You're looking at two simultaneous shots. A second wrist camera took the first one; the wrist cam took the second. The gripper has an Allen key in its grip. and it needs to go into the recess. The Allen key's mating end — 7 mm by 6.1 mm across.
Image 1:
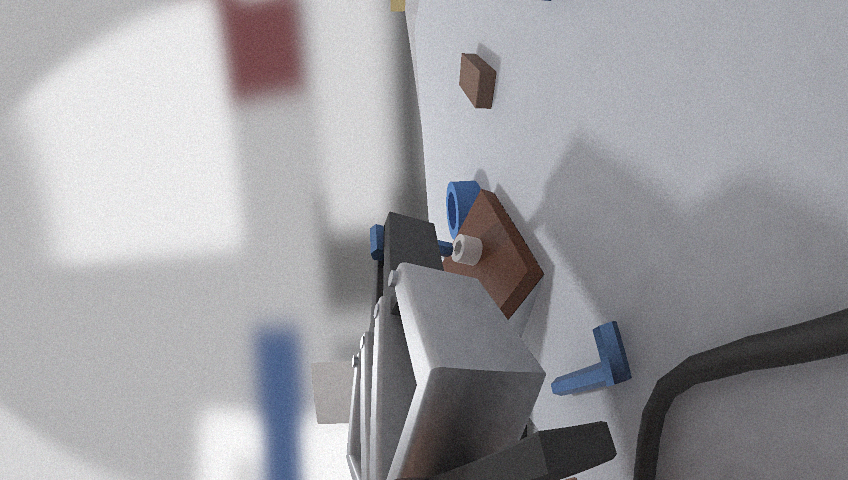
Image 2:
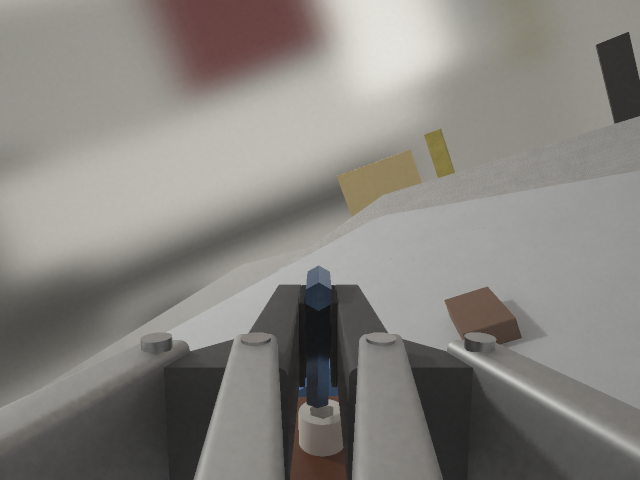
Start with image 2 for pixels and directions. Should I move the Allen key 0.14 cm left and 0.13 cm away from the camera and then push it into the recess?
Not yet. That move goes the wrong way. Swing the Allen key's back end 2 degrees away from the camera, pivoting on its tip. Roll it 4 degrees counterclockwise, as seen from its back end. Move the Allen key 0.14 cm right and 0.13 cm away from the camera. Then push it straight in.
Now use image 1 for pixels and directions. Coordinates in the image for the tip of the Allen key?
[450, 250]
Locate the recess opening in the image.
[457, 247]
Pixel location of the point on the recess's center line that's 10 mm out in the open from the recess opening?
[438, 243]
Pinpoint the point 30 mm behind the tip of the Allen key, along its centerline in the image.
[389, 237]
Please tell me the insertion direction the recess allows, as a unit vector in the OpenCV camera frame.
[0.92, 0.22, 0.32]
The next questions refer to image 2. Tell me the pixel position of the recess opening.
[322, 411]
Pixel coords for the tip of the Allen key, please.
[317, 402]
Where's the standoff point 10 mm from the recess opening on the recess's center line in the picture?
[322, 378]
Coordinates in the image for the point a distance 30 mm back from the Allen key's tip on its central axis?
[318, 300]
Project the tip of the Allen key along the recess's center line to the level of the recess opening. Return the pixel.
[317, 413]
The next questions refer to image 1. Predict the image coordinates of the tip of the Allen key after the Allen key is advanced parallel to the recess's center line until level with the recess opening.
[457, 251]
